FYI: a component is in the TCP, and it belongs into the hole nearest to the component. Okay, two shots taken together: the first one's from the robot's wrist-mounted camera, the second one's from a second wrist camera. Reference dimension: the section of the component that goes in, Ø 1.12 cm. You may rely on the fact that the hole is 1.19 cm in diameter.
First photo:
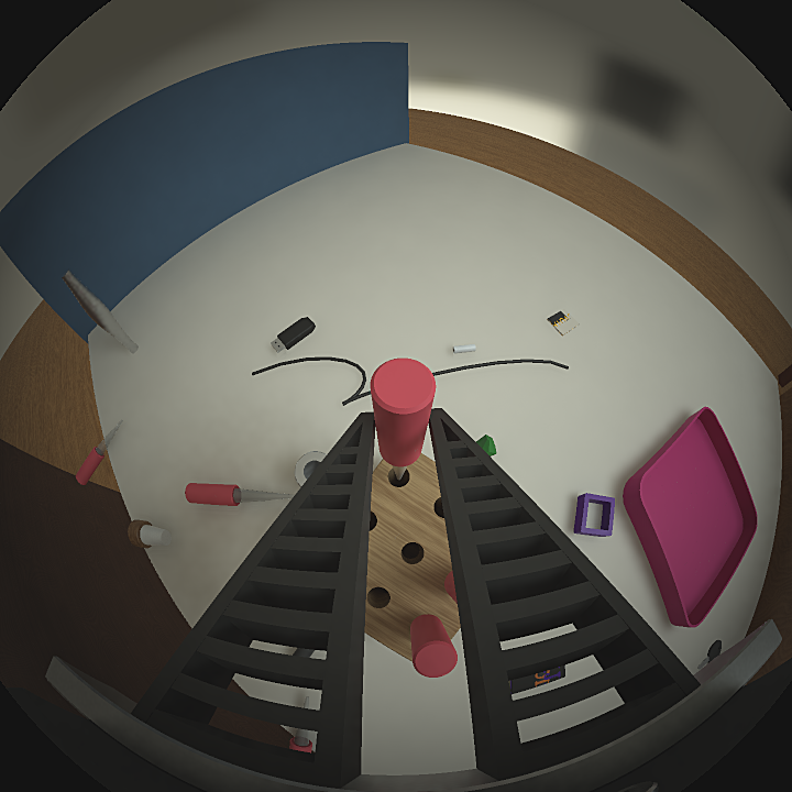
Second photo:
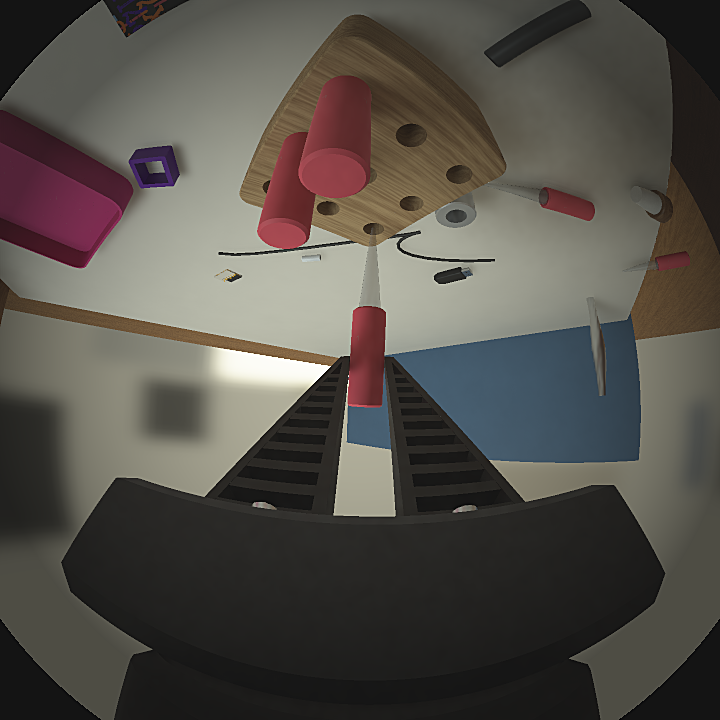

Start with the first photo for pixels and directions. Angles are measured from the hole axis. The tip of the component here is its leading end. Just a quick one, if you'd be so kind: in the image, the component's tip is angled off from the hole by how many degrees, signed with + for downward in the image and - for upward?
+2°
